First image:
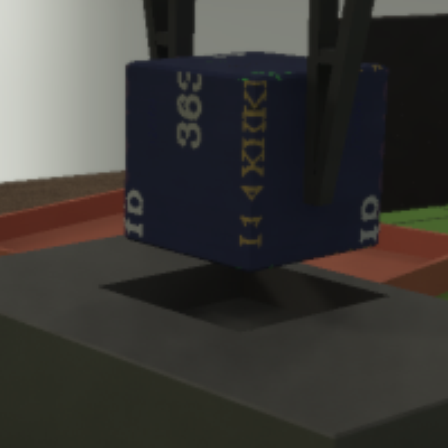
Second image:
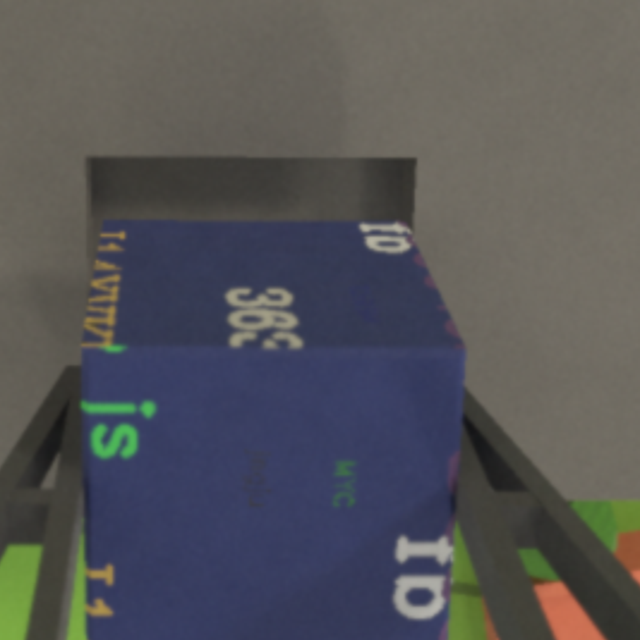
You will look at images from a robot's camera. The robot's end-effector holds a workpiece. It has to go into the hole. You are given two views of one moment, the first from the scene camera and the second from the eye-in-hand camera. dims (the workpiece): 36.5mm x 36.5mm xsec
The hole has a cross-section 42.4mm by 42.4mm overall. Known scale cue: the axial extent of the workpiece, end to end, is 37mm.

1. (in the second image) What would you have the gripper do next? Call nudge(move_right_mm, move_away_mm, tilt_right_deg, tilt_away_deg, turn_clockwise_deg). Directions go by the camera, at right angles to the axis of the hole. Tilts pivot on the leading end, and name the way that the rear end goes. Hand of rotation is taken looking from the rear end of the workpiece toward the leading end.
nudge(0.2, -1.9, 0, 0, 0)
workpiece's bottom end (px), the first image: [250, 243]
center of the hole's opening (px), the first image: [241, 291]
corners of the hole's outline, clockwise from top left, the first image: [96, 286], [243, 257], [390, 295], [240, 332]
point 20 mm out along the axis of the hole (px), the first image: [244, 195]
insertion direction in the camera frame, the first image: [0.00, 0.97, 0.26]
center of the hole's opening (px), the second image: [248, 310]
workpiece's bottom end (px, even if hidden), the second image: [251, 356]
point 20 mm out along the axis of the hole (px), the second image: [256, 379]
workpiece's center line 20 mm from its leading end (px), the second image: [260, 436]
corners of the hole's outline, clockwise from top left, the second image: [85, 156], [416, 157], [401, 455], [89, 453]
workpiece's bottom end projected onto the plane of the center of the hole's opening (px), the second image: [247, 323]
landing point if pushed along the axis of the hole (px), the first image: [248, 289]
